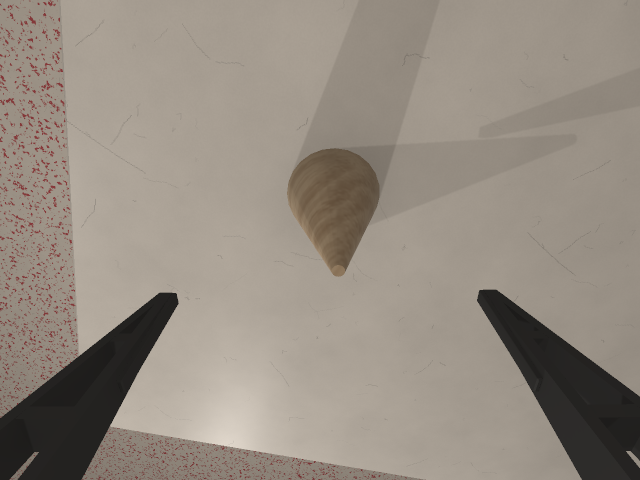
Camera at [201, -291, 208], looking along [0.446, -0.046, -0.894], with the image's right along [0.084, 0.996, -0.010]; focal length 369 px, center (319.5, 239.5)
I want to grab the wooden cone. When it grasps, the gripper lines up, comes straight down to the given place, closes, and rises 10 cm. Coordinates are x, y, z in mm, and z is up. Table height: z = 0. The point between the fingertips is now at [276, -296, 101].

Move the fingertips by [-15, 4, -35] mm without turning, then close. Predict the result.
The fingers miss it, and close on air.

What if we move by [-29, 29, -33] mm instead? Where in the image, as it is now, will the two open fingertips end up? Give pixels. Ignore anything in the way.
[261, 184] and [531, 180]

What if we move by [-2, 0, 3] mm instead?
[173, 299] and [481, 296]

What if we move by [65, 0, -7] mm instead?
[220, 408] and [456, 407]

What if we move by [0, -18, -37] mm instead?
[169, 250] and [405, 248]

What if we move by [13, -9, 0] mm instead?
[164, 328] and [450, 326]

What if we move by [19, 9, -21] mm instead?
[228, 303] and [477, 301]

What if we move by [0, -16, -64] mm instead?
[192, 226] and [398, 223]

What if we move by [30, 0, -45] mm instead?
[225, 294] and [437, 292]
